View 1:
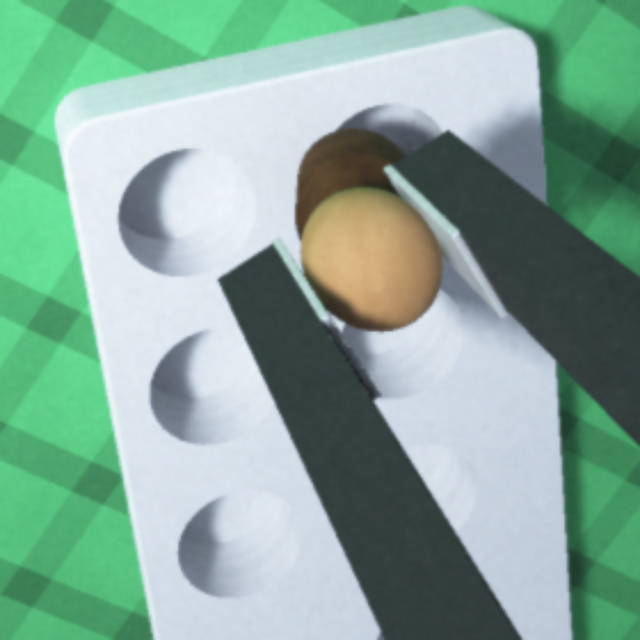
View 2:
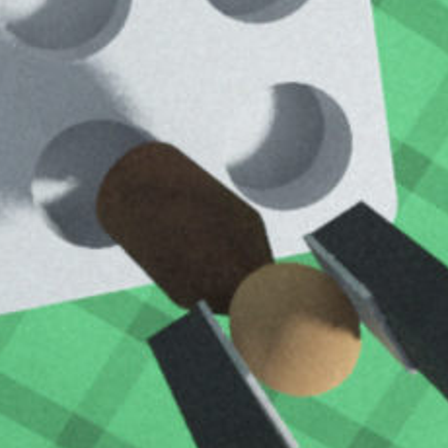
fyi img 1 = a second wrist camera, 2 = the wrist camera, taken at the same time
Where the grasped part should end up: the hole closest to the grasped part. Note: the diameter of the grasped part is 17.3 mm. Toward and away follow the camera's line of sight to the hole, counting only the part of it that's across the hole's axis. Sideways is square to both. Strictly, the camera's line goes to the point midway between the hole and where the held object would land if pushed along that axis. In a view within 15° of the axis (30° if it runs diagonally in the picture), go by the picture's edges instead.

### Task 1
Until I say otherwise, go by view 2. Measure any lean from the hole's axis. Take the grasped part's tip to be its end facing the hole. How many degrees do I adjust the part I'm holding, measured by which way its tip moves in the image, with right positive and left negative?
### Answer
12.0°

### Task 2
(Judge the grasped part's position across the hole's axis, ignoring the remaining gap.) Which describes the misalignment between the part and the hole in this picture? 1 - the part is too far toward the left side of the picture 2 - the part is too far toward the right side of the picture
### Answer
2

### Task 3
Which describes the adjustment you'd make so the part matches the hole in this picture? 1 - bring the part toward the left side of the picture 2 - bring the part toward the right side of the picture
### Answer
1

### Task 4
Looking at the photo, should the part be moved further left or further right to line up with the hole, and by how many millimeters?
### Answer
Further left, 5.4 mm

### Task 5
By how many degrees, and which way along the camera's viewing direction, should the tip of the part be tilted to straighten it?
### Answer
23.6° away from the camera

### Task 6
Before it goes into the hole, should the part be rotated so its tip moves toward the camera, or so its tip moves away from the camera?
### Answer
It should be rotated so its tip moves away from the camera.
